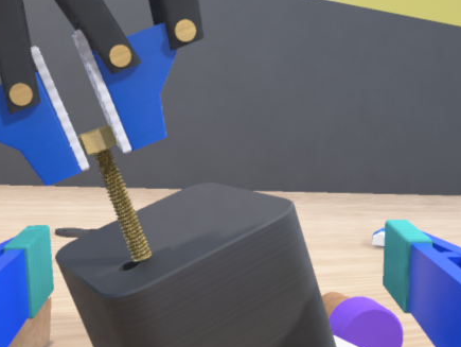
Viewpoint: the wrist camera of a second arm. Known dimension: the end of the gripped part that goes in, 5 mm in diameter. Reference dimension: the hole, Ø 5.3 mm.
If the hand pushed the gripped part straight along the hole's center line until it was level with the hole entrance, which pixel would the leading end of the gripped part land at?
(143, 259)
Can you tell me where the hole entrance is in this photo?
(129, 265)
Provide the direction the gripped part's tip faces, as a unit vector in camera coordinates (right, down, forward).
[0.34, 0.93, 0.16]
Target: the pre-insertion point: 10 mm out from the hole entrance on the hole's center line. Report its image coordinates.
(114, 228)
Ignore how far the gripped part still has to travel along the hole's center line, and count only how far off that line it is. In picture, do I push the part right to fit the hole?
No
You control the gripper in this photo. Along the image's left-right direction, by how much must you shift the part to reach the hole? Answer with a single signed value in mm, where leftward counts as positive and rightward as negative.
+4 mm
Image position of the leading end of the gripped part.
(142, 258)
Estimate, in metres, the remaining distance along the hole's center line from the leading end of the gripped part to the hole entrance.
0.000 m
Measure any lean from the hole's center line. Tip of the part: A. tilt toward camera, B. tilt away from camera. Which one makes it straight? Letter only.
B
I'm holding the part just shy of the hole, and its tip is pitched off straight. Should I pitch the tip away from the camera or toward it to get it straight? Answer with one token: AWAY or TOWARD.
AWAY
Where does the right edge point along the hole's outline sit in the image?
(139, 261)
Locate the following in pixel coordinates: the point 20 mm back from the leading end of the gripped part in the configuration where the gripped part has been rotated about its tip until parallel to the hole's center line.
(113, 182)
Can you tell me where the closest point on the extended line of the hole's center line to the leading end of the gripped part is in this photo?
(128, 264)
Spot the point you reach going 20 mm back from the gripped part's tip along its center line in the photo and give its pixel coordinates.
(112, 180)
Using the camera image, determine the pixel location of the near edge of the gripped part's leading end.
(143, 259)
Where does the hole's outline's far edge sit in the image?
(128, 262)
